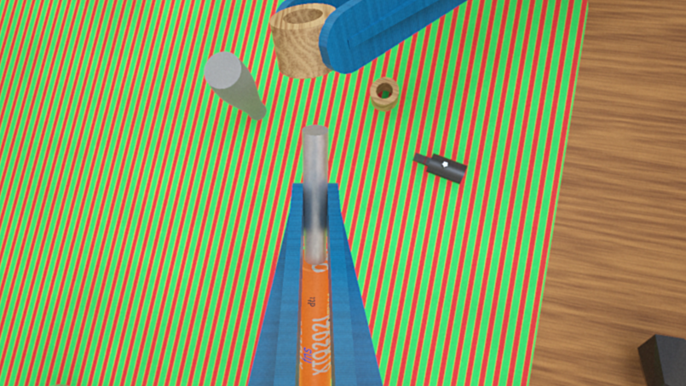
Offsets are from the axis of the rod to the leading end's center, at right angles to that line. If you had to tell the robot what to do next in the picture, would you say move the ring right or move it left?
I'd say move it right.
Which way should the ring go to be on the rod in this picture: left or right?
right
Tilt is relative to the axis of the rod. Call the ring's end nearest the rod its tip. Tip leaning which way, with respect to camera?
Away from the camera.
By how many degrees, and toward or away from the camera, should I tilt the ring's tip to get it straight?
8 degrees, toward the camera.
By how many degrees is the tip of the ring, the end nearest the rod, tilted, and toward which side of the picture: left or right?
8° to the right
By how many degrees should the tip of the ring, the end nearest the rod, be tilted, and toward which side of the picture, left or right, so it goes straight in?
8° to the left
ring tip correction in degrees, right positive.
-8
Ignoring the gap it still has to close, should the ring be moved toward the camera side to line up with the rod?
Yes
